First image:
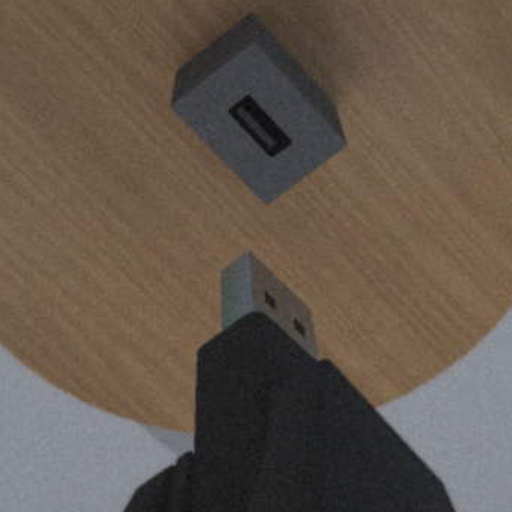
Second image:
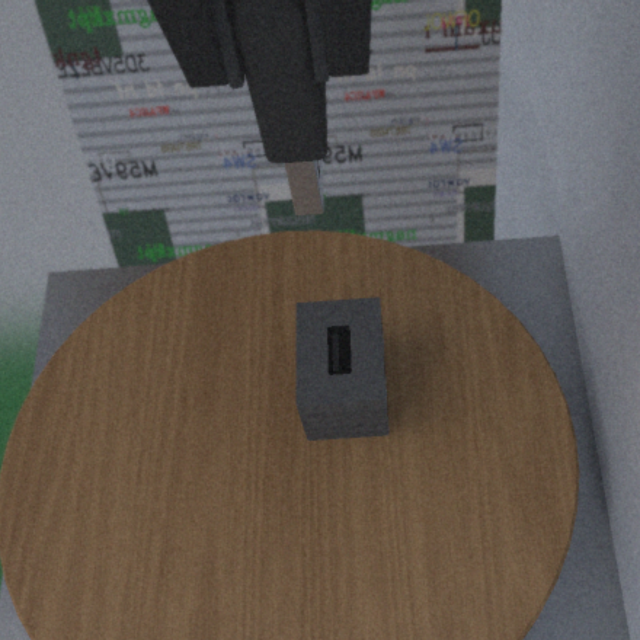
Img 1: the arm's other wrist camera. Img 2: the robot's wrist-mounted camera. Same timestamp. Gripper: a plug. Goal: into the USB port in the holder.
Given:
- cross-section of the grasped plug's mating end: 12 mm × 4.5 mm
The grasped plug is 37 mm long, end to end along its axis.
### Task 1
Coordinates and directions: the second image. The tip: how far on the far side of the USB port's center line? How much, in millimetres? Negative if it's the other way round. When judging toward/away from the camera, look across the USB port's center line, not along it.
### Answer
1.0
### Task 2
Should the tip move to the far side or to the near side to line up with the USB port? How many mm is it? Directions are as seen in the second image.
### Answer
1.0 mm to the near side
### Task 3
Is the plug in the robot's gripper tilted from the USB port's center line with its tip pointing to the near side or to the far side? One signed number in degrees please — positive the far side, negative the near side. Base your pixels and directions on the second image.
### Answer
2
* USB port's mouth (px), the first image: [260, 126]
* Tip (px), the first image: [266, 290]
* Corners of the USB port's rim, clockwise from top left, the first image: [226, 110], [248, 93], [293, 142], [271, 158]
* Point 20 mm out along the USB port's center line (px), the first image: [264, 189]
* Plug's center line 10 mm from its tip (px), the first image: [272, 355]
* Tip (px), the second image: [309, 185]
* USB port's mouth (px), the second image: [339, 349]
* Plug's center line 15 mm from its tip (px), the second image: [293, 103]
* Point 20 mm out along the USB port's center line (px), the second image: [327, 287]
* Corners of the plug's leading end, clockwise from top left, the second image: [295, 157], [322, 155], [324, 214], [295, 216]
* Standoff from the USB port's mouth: 43.2 mm
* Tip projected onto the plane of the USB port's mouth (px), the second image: [339, 345]
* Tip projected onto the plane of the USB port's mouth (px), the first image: [256, 122]
